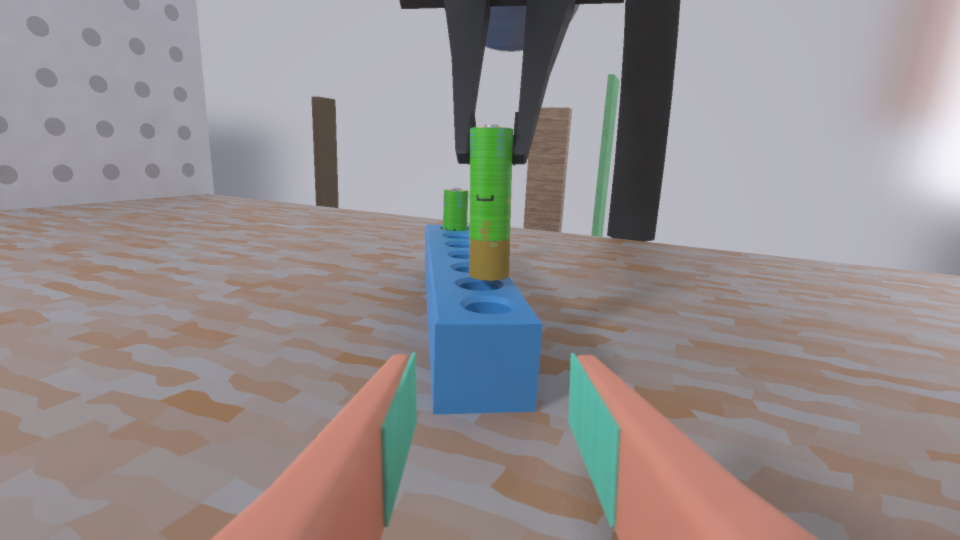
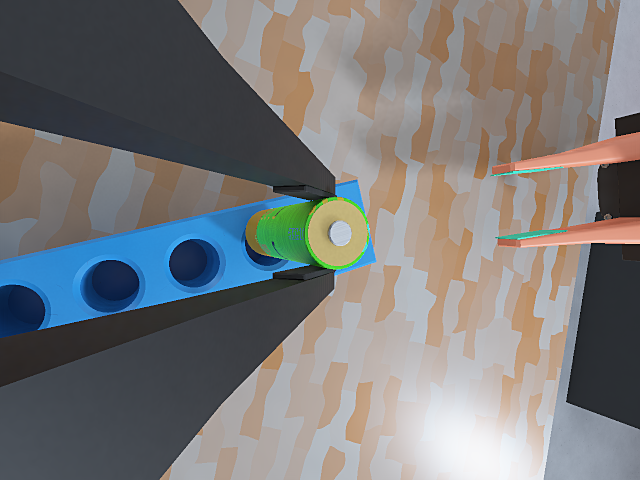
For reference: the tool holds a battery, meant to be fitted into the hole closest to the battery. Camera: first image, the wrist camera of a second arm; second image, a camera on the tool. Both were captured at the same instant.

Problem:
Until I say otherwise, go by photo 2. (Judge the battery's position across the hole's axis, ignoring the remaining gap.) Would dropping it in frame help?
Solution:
Yes
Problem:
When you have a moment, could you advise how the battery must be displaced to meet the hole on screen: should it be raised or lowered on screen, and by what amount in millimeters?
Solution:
Lowered, 4.4 mm
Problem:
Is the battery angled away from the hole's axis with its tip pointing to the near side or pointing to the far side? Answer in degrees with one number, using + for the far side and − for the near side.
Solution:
1.0
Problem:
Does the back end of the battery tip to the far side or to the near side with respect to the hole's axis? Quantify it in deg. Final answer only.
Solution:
near side, 1.0°
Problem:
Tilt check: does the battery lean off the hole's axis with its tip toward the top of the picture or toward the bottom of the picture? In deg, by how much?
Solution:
up, 1.9°
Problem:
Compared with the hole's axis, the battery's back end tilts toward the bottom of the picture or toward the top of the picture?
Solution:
down
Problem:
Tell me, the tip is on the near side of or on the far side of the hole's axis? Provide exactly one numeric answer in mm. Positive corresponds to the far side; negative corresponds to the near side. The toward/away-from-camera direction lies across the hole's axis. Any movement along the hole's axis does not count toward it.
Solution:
-1.1
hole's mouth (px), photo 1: [479, 283]
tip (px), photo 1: [489, 276]
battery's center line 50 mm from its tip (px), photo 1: [491, 164]
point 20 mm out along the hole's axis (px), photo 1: [481, 240]
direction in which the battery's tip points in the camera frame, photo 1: [-0.01, 0.97, 0.23]
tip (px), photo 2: [267, 232]
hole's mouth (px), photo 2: [268, 243]
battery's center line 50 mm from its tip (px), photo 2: [315, 233]
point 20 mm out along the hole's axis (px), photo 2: [284, 242]
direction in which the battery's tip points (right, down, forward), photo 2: [-0.39, -0.02, 0.92]
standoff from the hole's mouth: 3.5 mm
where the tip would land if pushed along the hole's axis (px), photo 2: [265, 232]
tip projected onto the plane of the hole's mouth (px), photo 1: [488, 283]
